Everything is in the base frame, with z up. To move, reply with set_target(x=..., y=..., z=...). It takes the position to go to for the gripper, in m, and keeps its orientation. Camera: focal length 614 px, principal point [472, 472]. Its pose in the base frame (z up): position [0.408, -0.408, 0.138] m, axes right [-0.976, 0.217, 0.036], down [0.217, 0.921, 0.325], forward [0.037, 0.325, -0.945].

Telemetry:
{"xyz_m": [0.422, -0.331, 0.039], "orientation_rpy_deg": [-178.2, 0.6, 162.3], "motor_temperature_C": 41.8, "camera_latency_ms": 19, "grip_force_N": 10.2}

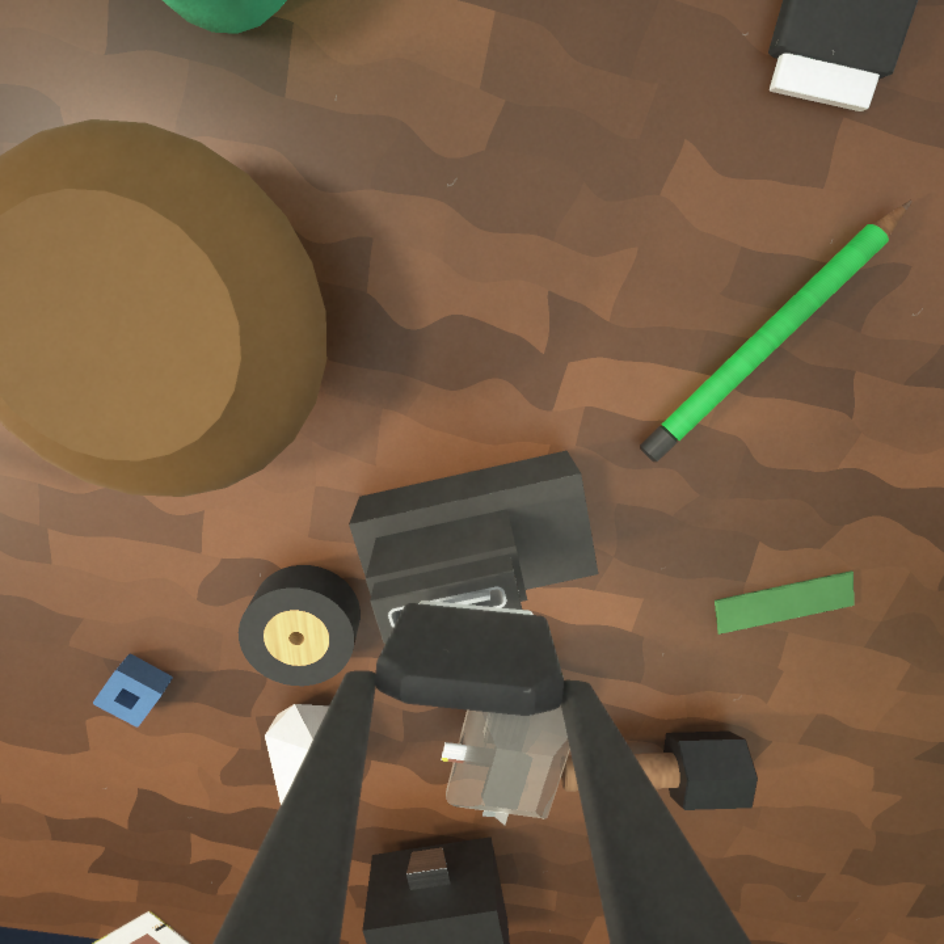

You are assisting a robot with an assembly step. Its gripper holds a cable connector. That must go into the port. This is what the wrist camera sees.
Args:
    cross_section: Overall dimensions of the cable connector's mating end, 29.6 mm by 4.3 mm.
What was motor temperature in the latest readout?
41.8 C
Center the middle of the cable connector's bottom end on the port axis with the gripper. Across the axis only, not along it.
set_target(x=0.429, y=-0.331, z=0.039)
